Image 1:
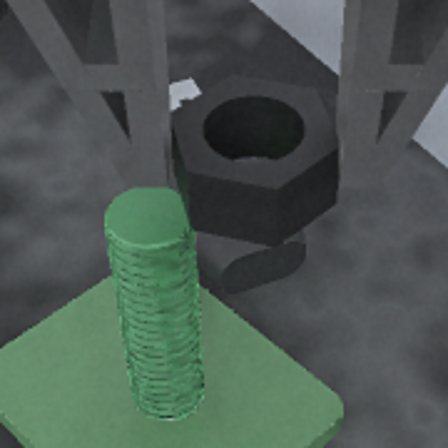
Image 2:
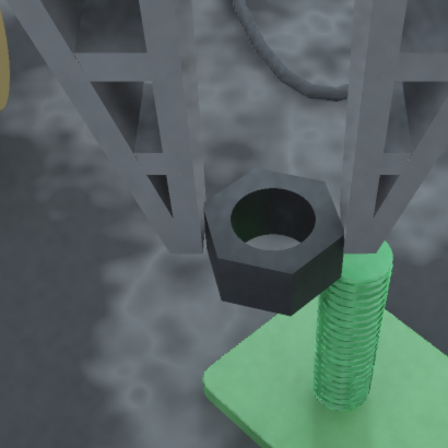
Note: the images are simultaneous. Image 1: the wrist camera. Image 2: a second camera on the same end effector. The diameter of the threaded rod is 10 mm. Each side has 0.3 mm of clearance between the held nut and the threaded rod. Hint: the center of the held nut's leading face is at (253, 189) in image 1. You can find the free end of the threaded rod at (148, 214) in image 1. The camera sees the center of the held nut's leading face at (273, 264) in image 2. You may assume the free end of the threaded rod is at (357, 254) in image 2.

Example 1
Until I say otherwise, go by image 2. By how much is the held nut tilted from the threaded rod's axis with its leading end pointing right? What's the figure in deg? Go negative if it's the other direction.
0

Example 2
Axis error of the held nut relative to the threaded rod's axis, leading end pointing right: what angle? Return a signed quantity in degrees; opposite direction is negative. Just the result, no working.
0

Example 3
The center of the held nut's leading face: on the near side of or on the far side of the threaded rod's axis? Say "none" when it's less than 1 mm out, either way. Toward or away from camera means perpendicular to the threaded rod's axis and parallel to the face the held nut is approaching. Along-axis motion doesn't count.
near side

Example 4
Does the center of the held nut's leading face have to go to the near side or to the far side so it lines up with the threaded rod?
far side

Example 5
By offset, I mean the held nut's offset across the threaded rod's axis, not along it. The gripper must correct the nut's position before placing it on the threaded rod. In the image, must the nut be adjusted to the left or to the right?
To the right

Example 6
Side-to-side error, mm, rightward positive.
-11.2 mm
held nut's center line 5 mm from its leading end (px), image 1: (253, 154)
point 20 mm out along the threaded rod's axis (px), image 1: (131, 59)
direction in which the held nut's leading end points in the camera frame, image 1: [0.00, 0.61, 0.79]
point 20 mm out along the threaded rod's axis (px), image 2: (372, 137)
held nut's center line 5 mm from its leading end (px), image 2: (273, 237)
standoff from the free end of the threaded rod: 1.1 mm
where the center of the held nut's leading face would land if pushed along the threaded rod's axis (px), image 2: (273, 269)
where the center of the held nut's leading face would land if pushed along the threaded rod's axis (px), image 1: (253, 197)

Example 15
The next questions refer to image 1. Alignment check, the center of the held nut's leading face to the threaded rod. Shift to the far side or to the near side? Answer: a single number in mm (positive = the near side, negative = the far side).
+1.9

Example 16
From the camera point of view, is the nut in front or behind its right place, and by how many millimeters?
Behind, 1.9 mm
